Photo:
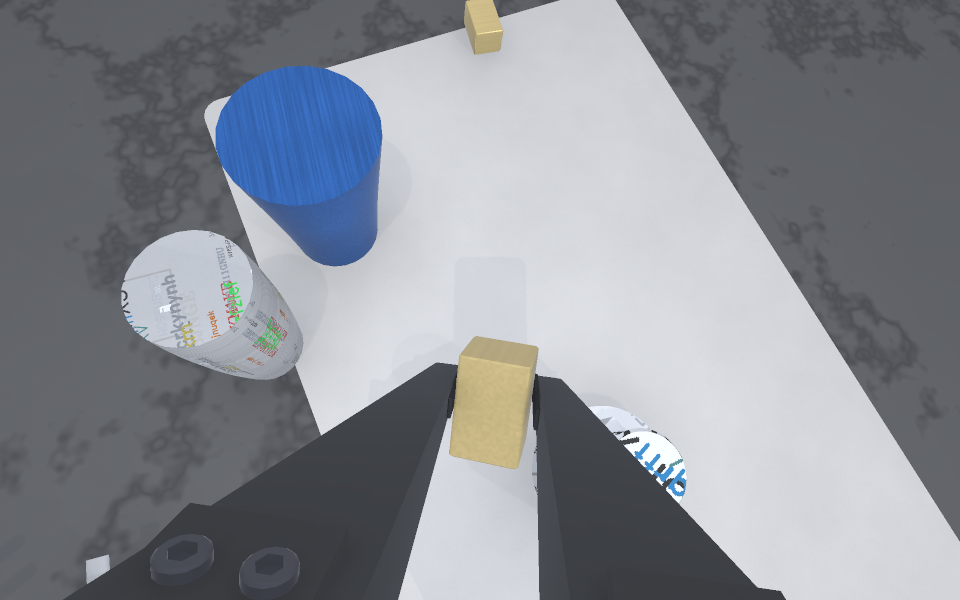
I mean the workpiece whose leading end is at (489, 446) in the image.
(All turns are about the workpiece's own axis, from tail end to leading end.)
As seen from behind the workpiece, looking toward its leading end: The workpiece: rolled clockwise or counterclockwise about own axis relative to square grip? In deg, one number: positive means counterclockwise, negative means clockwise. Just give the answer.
-8
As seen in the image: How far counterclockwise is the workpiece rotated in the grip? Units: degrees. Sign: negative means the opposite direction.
-8
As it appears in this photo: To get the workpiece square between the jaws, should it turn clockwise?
No
